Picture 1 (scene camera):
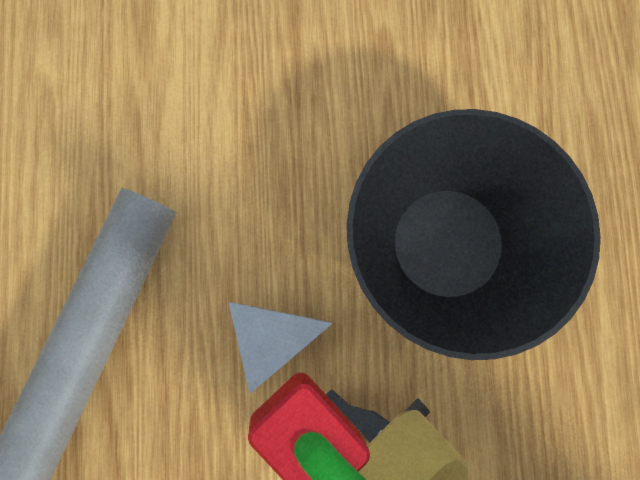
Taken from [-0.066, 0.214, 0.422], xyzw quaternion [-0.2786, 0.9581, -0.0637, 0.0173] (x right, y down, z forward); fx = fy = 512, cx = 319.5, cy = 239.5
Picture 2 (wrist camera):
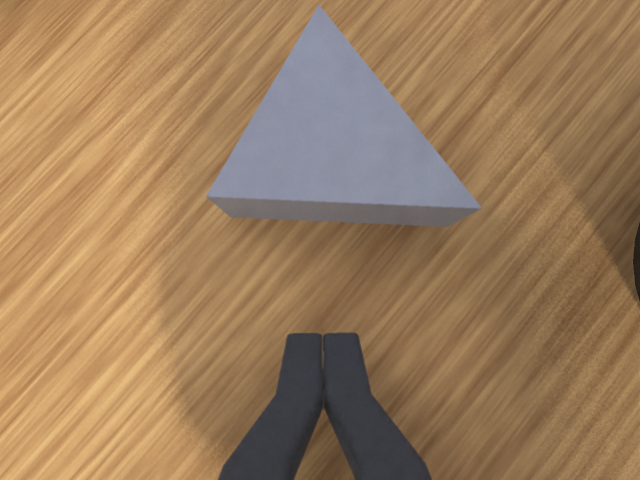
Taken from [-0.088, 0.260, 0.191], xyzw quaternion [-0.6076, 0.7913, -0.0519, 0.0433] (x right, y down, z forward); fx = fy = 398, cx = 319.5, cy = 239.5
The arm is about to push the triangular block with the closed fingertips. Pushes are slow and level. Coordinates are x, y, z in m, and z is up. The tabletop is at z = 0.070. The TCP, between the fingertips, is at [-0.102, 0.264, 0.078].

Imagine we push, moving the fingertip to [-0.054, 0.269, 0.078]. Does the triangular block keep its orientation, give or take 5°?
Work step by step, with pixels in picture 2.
The push goes from [322, 344] to [263, 186].
In picture 2, it goes mostly up.
The center of mass is at [333, 152]. Projected to the push's height, it's at [332, 158].
The push's line passes left of the center of mass.
Pushing up, left of the center of mass, turns it clockwise.
Answer: No.

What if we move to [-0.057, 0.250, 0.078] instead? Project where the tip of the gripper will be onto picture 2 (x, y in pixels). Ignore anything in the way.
[327, 179]

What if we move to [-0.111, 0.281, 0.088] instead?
[264, 406]

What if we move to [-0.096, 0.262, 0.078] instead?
[323, 323]
